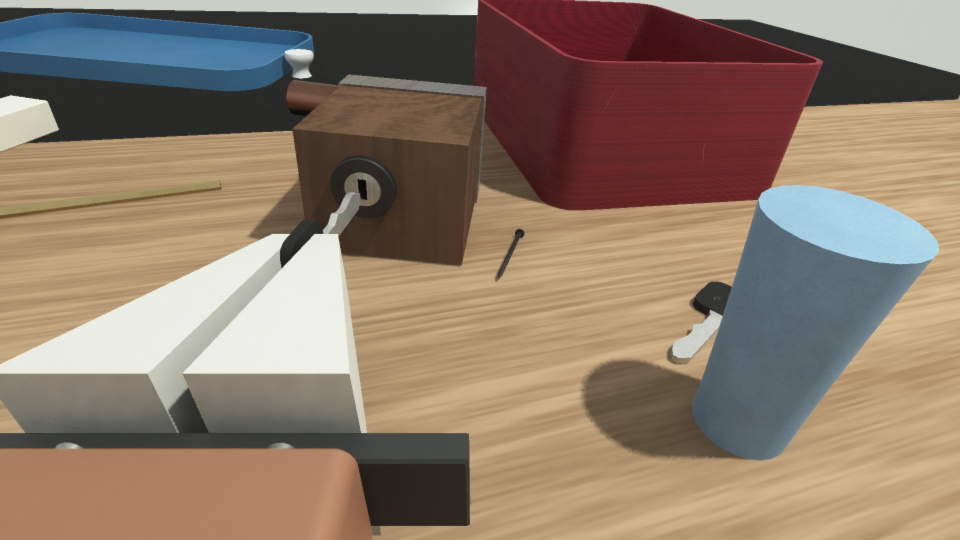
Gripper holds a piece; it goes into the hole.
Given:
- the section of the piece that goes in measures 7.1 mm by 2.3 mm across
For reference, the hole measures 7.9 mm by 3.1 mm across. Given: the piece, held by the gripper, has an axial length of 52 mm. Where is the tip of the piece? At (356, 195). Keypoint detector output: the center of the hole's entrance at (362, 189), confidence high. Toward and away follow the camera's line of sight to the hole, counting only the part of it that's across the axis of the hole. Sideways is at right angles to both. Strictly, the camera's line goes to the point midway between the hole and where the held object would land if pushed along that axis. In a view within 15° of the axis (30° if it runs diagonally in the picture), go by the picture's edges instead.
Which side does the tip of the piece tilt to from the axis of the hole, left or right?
Right

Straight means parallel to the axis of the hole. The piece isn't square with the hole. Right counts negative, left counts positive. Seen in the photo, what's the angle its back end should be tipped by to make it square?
-3.0°

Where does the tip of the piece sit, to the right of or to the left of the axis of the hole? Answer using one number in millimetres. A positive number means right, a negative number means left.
0

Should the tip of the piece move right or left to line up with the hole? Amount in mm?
0 mm

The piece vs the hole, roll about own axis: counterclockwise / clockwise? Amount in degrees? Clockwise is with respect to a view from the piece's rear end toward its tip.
3.7° counterclockwise

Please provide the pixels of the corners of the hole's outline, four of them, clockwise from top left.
(357, 179), (366, 179), (367, 200), (358, 199)

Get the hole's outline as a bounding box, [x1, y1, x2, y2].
[357, 179, 367, 200]

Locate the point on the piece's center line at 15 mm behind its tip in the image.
(341, 216)

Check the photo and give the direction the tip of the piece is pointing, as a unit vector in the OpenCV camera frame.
[0.15, -0.55, 0.82]

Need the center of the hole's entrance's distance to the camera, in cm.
19.4 cm

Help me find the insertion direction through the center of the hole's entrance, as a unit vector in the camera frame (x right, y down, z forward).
[0.08, -0.56, 0.82]

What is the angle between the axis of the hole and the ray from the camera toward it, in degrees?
30.7

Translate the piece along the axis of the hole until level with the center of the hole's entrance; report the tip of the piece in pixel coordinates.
(361, 187)

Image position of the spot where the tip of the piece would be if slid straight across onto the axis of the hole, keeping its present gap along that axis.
(357, 197)

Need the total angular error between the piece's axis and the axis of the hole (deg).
3.5
